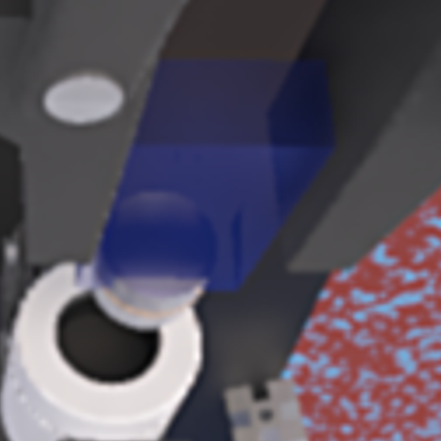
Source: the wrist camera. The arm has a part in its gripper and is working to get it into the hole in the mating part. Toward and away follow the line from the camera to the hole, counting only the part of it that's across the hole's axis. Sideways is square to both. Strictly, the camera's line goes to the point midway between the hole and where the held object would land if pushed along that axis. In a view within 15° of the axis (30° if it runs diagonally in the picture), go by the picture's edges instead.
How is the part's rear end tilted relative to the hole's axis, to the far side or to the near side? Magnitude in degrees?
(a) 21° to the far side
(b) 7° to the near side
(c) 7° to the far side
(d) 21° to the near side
b
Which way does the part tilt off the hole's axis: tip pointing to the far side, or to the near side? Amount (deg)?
far side, 7°
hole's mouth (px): [108, 335]
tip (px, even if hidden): [143, 278]
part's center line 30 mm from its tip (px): [205, 142]
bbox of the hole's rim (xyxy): [59, 291, 157, 380]
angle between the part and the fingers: 4°
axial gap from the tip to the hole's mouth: 15 mm
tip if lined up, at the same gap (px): [131, 273]
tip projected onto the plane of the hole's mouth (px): [119, 339]
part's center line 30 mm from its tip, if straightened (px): [213, 104]
